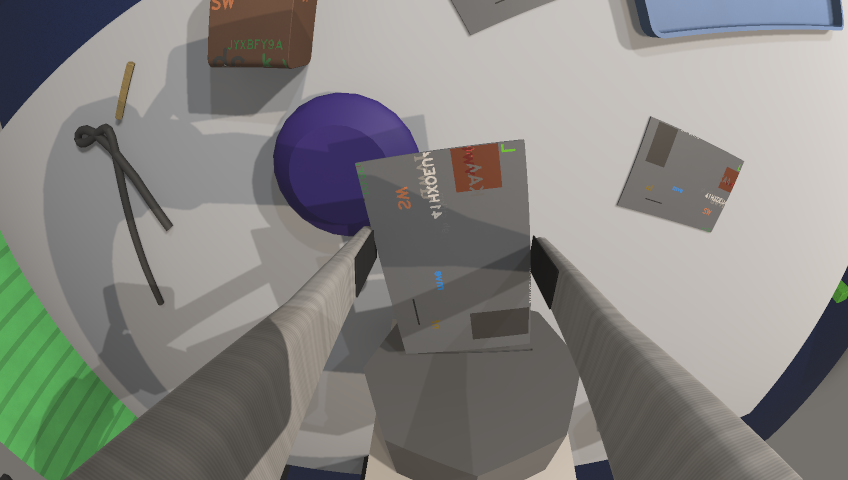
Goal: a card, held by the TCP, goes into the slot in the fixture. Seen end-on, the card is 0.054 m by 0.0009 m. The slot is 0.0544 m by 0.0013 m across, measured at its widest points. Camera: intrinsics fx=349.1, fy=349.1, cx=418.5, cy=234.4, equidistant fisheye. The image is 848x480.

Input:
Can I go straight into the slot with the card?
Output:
No. Tilt the card's back end 7 degrees right and 4 degrees to the near side, pivoting on its leading end. Move the card 3.5 mm right and 6.8 mm to the far side. Then guide it straight in.
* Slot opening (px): (475, 351)
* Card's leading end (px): (467, 349)
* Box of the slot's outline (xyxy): [418, 348, 530, 353]
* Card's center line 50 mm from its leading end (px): (453, 250)
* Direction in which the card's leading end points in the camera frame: [0.17, 0.88, 0.44]
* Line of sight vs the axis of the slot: 39 degrees
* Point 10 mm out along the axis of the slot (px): (476, 337)
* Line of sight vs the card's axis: 44 degrees
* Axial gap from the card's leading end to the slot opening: 9.8 mm
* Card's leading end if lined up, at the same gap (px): (476, 338)
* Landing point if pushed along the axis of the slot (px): (466, 363)
